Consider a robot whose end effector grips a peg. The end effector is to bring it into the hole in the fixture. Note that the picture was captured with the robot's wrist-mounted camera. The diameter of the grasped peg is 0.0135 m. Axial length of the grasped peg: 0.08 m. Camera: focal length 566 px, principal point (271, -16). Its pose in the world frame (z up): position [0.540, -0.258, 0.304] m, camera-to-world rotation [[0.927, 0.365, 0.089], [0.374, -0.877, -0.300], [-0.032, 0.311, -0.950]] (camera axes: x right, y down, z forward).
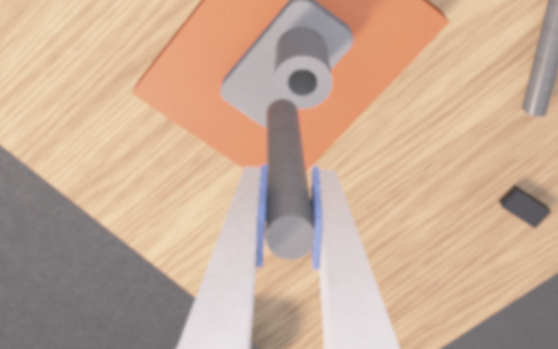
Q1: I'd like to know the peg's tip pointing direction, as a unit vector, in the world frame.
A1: [0.01, -0.13, -0.99]
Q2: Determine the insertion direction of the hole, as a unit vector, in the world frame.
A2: [0.00, 0.00, -1.00]
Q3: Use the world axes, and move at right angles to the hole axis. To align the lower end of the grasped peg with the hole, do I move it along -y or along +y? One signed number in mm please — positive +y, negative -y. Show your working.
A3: Move right ≈ 9.1 mm, along [0.92, 0.39, 0.00]
Move farther from the camera ≈ 4.2 mm, along [0.39, -0.92, 0.00]
y: 9.1 × 0.39 + 4.2 × -0.92 = -0.3 mm
Answer: -0.3
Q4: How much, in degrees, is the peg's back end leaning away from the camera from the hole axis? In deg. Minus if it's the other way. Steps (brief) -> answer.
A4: If it were straight, the peg would be seen about 31° from end-on
It's seen about 24° from end-on
Its back end leans 31 - 24 = 7° closer to the camera, so its tip points farther from the camera
Answer: -7
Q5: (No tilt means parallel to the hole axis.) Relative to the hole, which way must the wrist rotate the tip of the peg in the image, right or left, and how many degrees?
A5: Right, 2 degrees
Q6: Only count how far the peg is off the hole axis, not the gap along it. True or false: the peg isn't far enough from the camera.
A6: True
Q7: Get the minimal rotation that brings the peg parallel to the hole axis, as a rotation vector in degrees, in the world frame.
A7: [7, 1, 0]
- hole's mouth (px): (302, 82)
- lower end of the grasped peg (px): (282, 114)
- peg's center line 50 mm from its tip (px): (286, 178)
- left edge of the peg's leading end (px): (266, 114)
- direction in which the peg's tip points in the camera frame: [-0.01, -0.19, 0.98]
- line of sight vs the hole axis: 28 degrees
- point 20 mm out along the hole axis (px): (303, 104)
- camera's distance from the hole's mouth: 27.1 cm
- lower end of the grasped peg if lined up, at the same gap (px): (304, 123)
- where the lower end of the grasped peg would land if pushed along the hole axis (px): (283, 74)
